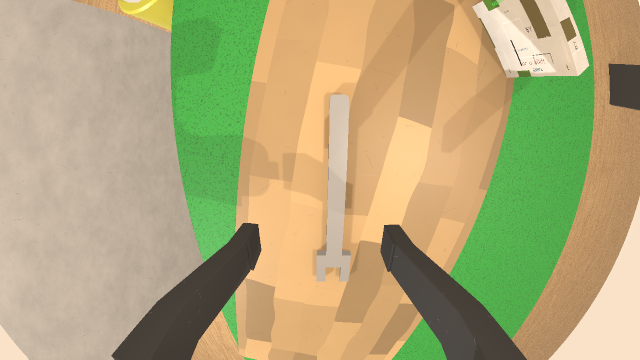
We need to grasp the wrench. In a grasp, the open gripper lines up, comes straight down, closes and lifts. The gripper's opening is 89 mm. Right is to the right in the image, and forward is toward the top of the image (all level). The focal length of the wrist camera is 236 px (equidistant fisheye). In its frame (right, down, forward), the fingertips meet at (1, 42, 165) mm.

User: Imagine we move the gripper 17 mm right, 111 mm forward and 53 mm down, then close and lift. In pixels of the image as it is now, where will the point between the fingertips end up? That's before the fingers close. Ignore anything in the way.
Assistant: (342, 83)

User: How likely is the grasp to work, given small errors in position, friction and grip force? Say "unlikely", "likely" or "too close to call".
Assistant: unlikely
